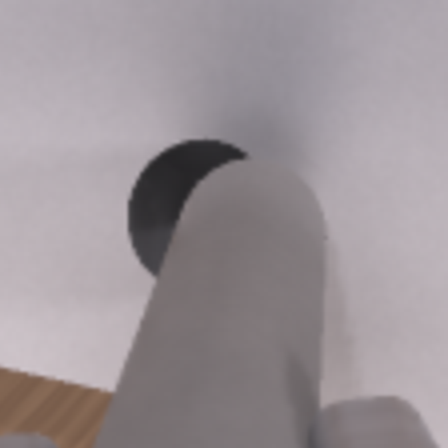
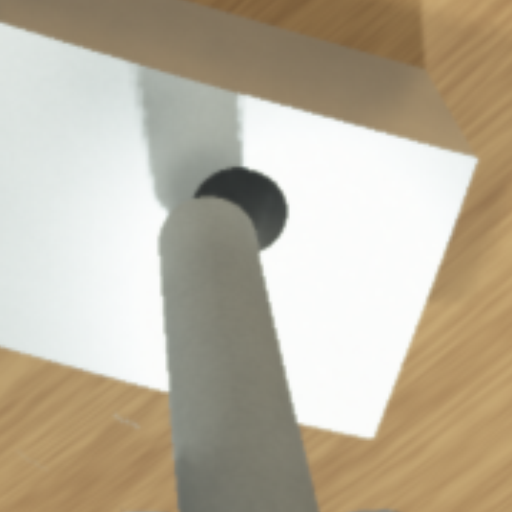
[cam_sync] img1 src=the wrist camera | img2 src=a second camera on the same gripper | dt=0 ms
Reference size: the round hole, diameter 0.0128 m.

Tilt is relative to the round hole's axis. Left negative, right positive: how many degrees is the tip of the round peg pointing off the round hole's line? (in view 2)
-3.0°
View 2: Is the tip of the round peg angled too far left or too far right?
Too far left
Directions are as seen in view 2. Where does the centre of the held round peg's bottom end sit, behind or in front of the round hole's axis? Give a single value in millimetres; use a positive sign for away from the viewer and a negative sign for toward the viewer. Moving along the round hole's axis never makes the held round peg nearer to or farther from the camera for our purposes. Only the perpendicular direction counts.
0.0
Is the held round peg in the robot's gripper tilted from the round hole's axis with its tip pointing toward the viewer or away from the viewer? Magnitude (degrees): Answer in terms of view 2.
3.6° toward
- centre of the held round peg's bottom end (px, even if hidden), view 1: [253, 232]
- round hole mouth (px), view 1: [201, 216]
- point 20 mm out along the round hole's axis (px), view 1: [197, 290]
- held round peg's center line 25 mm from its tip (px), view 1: [236, 315]
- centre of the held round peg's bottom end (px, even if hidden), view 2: [206, 236]
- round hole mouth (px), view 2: [239, 212]
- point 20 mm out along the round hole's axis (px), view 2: [245, 279]
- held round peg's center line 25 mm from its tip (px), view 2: [221, 340]
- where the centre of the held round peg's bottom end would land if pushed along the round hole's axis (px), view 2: [205, 214]
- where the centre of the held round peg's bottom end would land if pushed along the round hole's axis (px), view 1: [252, 209]
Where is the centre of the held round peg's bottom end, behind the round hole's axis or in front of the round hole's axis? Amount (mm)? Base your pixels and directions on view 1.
0.5 mm in front
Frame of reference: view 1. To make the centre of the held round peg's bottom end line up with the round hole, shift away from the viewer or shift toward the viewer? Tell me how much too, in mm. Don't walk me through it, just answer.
0.5 mm away
